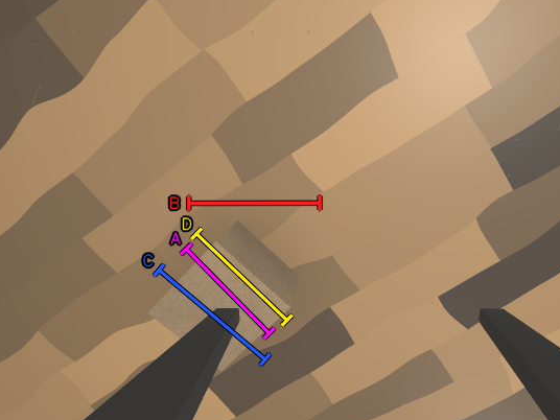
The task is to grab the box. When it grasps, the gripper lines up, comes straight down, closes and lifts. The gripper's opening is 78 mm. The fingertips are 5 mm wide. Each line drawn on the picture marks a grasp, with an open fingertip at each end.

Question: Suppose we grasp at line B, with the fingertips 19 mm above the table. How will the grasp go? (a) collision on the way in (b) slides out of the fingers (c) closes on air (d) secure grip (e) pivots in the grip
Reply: c
